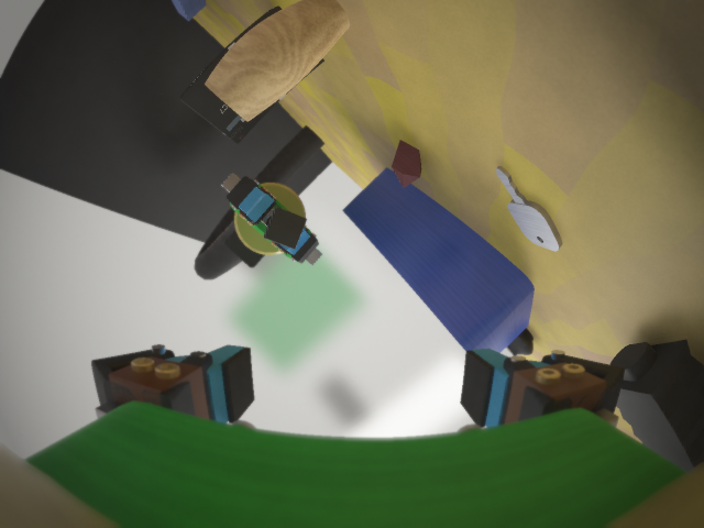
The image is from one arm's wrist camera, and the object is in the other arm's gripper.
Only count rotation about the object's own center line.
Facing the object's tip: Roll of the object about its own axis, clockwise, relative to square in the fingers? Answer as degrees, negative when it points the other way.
-20.1
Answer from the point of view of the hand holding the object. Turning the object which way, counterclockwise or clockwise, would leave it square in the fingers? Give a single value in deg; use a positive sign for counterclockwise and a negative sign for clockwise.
+20.1
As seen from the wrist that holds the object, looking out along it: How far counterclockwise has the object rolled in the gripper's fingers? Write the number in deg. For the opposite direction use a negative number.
-20.1
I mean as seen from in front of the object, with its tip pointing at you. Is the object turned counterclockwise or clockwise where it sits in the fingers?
Counterclockwise
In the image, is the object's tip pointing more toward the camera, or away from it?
Toward
